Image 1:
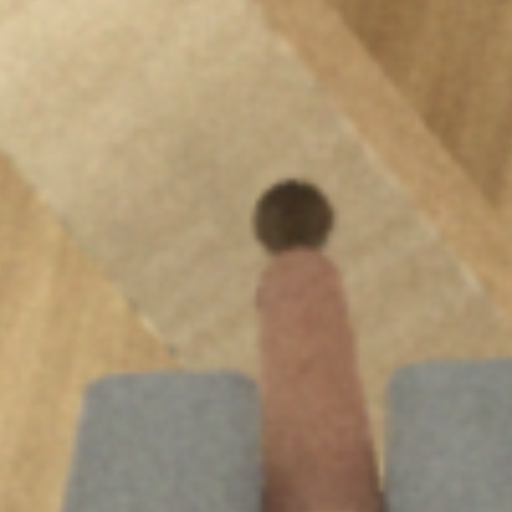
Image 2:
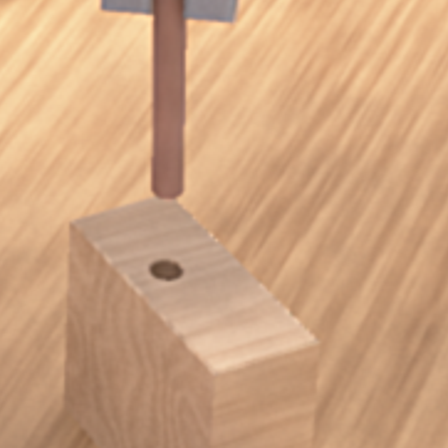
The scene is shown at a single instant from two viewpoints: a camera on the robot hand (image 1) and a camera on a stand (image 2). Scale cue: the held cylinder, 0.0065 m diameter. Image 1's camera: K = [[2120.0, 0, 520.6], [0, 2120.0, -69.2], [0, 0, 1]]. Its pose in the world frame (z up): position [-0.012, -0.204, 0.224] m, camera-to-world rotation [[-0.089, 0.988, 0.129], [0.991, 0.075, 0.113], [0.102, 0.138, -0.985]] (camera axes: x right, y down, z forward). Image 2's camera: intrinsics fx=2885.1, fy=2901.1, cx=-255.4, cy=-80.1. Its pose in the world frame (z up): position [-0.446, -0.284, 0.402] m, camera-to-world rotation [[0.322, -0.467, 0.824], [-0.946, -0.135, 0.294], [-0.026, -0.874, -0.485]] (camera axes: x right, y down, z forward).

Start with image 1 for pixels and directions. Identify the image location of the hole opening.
(292, 220)
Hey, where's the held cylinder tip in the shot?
(300, 289)
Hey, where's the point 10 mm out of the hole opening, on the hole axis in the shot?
(291, 255)
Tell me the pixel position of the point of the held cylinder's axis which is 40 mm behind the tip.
(320, 474)
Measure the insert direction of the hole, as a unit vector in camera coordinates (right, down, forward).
[-0.10, -0.14, 0.99]
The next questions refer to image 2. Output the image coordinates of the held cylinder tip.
(167, 192)
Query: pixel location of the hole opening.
(166, 269)
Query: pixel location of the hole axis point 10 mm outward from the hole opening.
(168, 229)
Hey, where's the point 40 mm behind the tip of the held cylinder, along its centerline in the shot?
(169, 25)
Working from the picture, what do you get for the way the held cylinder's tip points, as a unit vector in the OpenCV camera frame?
[0.07, 0.86, 0.51]
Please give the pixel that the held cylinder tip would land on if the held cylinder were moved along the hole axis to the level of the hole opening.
(163, 269)
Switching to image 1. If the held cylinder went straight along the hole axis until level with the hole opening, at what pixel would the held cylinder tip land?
(300, 220)
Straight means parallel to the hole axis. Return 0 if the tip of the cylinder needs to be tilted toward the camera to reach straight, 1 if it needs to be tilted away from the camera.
0
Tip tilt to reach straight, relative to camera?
2° toward the camera.
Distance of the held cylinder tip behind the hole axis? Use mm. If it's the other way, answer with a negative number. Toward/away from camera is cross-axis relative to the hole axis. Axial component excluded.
0.0
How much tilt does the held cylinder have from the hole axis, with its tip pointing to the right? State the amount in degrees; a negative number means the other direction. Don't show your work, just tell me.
-2
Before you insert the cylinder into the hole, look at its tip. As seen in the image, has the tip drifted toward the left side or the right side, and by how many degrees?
The left side, 2 degrees
